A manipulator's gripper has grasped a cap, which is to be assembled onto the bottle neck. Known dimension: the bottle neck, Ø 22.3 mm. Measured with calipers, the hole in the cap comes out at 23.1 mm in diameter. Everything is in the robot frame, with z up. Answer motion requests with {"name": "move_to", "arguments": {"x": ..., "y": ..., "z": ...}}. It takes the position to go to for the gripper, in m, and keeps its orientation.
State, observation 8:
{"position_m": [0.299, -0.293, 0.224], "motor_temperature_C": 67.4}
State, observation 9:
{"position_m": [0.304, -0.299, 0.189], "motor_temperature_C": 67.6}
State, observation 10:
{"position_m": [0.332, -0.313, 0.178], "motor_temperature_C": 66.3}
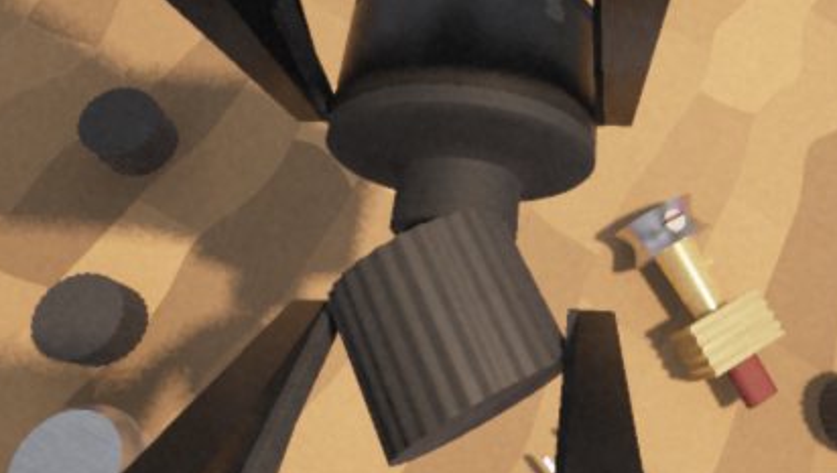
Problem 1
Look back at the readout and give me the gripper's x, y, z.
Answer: [0.332, -0.313, 0.178]
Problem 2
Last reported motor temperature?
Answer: 66.3 C
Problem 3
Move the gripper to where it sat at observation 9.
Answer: {"name": "move_to", "arguments": {"x": 0.304, "y": -0.299, "z": 0.189}}
